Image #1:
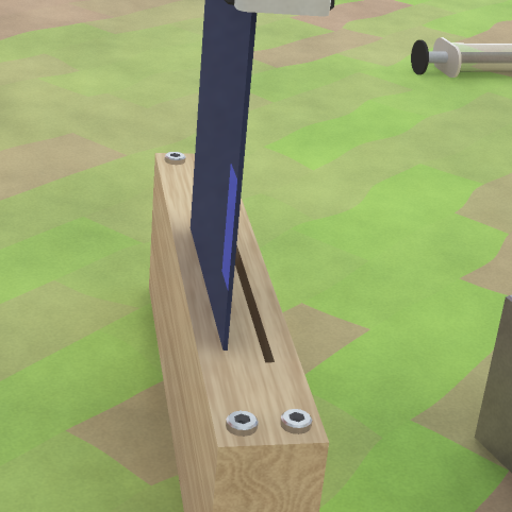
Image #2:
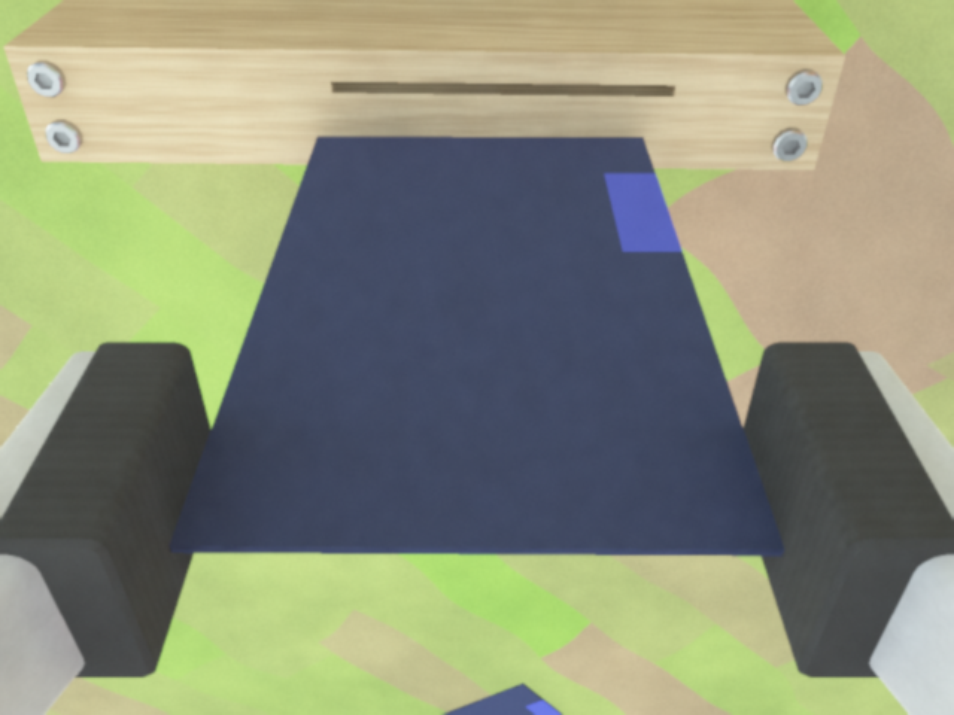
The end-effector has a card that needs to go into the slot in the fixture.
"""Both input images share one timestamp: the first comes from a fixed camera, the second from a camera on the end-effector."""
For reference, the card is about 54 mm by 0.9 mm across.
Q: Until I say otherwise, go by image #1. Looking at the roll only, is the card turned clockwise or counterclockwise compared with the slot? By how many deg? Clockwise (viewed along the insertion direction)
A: Counterclockwise, 0.5 degrees

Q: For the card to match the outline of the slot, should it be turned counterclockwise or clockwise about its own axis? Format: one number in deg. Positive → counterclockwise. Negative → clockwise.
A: -0.5

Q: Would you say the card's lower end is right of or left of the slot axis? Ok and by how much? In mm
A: Left, 9 mm

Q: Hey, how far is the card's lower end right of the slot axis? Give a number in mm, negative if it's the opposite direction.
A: -9

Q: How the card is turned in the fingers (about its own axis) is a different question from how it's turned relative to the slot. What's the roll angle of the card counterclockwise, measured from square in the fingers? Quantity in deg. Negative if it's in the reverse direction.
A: 0.0

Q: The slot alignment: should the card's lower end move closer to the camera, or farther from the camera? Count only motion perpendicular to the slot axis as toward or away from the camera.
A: Closer
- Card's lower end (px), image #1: (206, 284)
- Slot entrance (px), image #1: (248, 292)
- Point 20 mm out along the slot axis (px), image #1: (256, 208)
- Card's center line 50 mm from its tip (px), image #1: (223, 59)
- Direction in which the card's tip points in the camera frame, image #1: [-0.12, 0.88, 0.46]
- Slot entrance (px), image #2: (503, 89)
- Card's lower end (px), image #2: (480, 138)
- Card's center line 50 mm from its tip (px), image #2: (478, 314)
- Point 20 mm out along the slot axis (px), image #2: (505, 142)
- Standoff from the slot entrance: 0 mm
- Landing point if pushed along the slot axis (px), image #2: (480, 138)
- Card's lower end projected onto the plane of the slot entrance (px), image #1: (206, 284)

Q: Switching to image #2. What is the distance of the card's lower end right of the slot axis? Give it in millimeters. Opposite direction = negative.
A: -4
